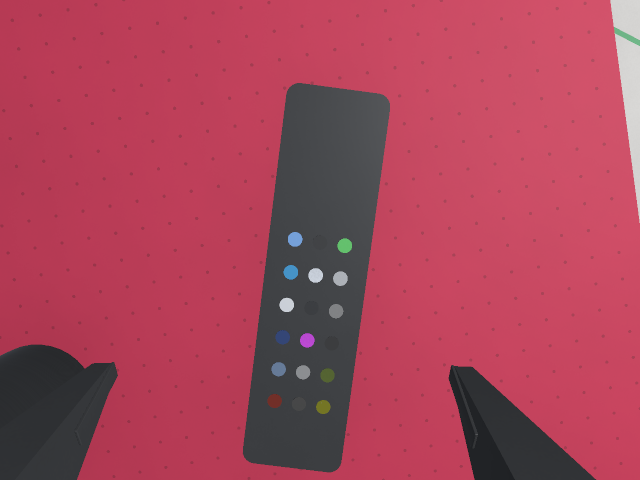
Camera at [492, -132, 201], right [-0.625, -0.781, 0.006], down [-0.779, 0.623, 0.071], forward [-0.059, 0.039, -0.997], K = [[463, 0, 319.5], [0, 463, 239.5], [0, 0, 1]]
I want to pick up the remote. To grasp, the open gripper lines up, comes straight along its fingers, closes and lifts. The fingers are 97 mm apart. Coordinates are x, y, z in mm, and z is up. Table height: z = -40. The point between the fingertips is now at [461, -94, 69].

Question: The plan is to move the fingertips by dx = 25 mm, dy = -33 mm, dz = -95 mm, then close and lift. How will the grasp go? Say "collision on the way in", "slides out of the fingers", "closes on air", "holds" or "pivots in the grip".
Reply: holds

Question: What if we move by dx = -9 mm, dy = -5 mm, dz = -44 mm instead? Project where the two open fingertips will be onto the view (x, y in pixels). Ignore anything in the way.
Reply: [189, 339] and [440, 341]

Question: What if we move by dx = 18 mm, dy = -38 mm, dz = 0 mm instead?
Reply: [177, 237] and [516, 241]
